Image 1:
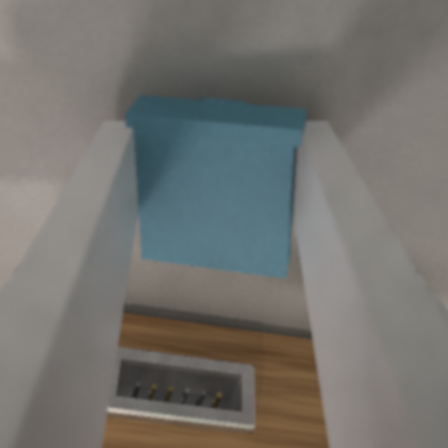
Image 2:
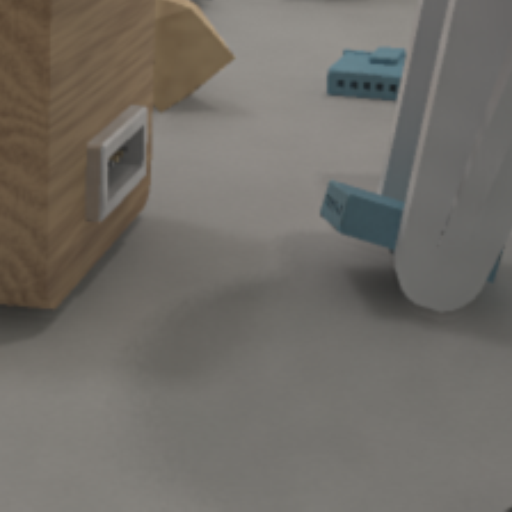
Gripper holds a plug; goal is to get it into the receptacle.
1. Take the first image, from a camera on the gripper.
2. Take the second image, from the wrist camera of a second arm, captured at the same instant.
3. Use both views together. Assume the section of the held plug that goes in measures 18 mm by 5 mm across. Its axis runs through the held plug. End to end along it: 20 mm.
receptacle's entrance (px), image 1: [180, 385]
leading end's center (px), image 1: [216, 257]
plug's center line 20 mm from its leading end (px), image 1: [216, 112]
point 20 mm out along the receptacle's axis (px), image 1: [207, 314]
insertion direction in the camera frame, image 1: [-0.21, 0.72, 0.66]
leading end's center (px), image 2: [333, 204]
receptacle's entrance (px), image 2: [126, 161]
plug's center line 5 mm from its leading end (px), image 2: [370, 216]
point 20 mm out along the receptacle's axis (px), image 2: [277, 174]
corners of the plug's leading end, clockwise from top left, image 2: [329, 179], [349, 193], [337, 232], [318, 215]
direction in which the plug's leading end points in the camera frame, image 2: [-0.95, -0.30, -0.04]
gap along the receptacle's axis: 27 mm
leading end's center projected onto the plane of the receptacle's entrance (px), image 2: [126, 186]
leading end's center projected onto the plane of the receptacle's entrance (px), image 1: [178, 362]

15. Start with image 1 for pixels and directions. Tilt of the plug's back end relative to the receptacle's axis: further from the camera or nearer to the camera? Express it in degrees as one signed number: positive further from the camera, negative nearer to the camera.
13

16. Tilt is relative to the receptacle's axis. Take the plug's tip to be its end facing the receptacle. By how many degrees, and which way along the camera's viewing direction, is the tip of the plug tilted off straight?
13° toward the camera

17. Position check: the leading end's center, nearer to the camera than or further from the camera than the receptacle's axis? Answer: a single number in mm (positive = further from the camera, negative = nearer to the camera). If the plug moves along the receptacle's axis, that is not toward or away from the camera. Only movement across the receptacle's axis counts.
3

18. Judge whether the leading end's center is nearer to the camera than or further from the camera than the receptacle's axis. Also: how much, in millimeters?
further, 3 mm

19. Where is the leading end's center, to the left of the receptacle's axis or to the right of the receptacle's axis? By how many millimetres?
left, 1 mm

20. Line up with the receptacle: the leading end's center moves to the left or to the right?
right

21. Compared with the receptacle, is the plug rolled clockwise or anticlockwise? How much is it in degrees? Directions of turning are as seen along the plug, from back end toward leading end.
clockwise, 12°

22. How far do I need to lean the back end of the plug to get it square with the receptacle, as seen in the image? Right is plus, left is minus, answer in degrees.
16°

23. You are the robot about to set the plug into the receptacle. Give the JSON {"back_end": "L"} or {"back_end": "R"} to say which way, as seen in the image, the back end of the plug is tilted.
{"back_end": "L"}

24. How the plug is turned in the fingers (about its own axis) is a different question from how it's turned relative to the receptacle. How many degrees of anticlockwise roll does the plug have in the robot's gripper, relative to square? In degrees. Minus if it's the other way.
-12
